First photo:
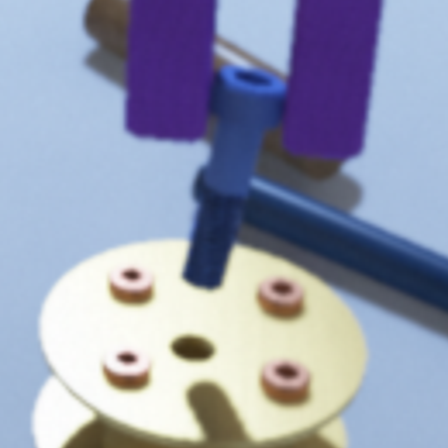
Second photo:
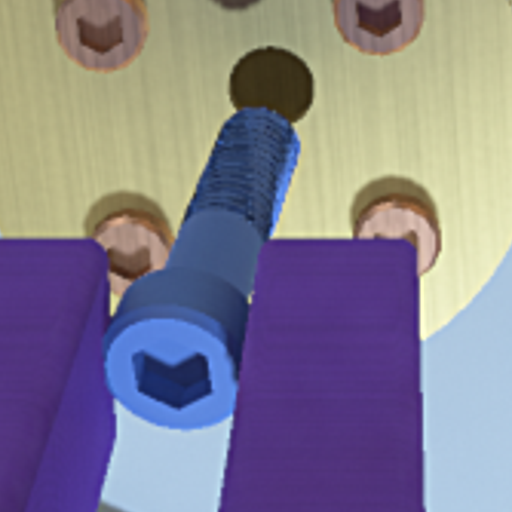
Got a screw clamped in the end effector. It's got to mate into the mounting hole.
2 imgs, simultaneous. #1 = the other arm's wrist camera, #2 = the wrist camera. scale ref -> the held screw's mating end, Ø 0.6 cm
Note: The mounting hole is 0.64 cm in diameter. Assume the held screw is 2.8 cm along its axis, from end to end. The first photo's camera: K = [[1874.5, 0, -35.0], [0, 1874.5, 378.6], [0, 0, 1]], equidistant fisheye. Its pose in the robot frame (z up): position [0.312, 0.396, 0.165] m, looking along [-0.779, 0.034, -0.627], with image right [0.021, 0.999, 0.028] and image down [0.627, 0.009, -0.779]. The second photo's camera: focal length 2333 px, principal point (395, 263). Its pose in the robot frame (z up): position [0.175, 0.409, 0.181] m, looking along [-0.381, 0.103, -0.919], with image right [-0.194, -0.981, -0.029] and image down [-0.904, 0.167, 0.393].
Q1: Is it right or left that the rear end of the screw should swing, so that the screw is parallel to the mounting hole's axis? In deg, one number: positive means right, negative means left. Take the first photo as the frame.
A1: -6

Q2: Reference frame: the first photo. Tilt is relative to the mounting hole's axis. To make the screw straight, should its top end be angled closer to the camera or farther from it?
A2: It should be angled closer to the camera.

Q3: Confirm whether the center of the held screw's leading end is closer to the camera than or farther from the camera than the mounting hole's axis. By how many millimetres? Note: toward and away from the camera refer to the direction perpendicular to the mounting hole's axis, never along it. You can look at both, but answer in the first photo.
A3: 0.6 mm farther
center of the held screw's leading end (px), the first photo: (201, 281)
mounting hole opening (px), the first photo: (192, 348)
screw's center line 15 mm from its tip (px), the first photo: (228, 174)
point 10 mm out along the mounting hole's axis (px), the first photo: (200, 285)
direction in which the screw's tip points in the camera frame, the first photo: [-0.17, 0.85, 0.49]
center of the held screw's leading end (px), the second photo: (259, 143)
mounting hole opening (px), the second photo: (271, 88)
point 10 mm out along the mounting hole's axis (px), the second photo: (260, 134)
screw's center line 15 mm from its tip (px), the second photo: (215, 258)
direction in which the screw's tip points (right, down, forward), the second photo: [0.14, -0.54, 0.83]
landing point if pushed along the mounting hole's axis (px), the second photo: (271, 95)
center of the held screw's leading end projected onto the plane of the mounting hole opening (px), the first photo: (193, 345)

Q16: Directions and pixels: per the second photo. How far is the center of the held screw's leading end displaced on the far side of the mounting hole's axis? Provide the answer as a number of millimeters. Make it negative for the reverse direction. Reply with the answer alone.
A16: 0.5
